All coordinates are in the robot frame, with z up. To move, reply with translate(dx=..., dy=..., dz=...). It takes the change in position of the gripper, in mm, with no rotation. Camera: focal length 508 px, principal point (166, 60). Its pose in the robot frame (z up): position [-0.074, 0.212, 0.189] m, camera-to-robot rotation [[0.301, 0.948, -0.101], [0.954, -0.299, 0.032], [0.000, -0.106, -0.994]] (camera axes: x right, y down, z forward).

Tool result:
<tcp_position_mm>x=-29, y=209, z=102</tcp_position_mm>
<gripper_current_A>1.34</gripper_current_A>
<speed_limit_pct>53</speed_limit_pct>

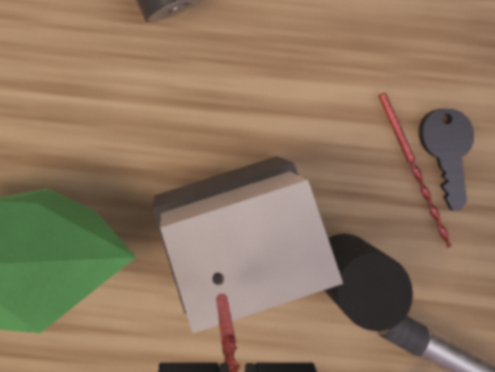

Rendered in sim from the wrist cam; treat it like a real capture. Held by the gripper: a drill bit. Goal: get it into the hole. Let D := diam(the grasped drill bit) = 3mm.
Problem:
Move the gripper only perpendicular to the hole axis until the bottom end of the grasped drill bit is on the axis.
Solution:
translate(dx=-2, dy=1, dz=0)

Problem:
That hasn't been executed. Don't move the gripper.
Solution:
translate(dx=0, dy=0, dz=0)
